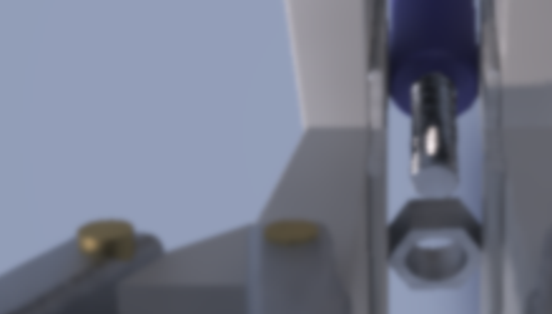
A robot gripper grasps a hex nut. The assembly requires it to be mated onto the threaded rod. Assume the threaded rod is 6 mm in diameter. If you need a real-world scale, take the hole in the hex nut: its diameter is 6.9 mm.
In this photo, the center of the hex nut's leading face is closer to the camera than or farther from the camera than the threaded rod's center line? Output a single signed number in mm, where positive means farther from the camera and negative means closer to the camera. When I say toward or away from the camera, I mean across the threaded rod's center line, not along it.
-3

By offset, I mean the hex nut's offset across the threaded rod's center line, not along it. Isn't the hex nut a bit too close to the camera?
Yes

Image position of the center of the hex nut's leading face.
[433, 226]

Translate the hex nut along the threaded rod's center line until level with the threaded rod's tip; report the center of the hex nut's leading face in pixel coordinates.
[433, 162]

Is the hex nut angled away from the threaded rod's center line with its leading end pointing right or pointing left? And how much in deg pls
3° left

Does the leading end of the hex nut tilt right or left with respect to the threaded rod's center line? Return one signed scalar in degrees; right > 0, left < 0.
-3

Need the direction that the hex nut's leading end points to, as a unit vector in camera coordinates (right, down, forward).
[-0.04, -0.66, 0.75]

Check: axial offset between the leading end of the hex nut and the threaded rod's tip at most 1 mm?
No

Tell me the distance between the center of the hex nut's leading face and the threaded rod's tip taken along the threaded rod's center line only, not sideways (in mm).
11

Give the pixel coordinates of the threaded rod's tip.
[434, 182]
